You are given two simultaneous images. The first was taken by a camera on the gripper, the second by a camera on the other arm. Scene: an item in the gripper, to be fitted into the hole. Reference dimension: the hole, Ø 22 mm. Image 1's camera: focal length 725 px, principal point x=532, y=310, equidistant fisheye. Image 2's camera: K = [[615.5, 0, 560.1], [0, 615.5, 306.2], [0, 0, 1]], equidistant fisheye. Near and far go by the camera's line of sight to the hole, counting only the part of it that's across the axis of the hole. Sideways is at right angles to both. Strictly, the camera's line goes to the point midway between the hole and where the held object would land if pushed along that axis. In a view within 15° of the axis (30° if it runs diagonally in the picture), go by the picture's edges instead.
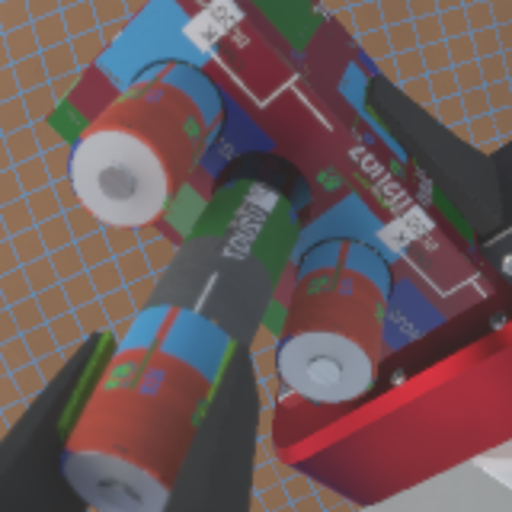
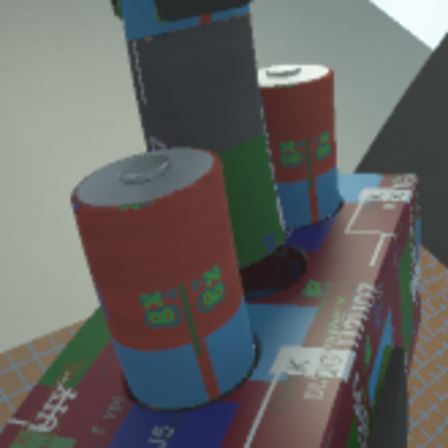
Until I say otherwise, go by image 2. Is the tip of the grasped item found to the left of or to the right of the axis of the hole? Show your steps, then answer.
Leading end at x=231, y=247, hole at x=249, y=268
Gap along the axis ≈ 5.1 mm
Pushed straight in, it lands at x=235, y=271
Its miss has a component of 14.1 px to the left
Scale that way ≈ 5.24 px/mm
Offset = 14.1 / 5.24 = 2.7 mm
=> Left

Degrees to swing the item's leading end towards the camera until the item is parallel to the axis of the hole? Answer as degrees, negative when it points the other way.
-3

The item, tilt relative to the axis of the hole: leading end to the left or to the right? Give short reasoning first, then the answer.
Leading end at x=231, y=247
30 mm back along its center line: x=196, y=84
If it were straight, that would be at x=209, y=83
The difference has a component of 13.1 px to the left
At about 5.96 px/mm, that's 13.1 / 5.96 = 2.2 mm
Its rear end leans asin(2.2 / 30) = 4° that way, so its leading end points to the right
=> Right
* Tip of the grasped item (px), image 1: x=253, y=221
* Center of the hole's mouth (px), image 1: x=262, y=198
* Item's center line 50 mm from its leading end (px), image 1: x=164, y=394
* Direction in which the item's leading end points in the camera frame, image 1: [0.02, -0.65, 0.76]
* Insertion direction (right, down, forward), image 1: [-0.07, -0.63, 0.78]
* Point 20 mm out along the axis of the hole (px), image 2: x=234, y=166
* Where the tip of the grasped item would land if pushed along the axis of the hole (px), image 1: x=259, y=208
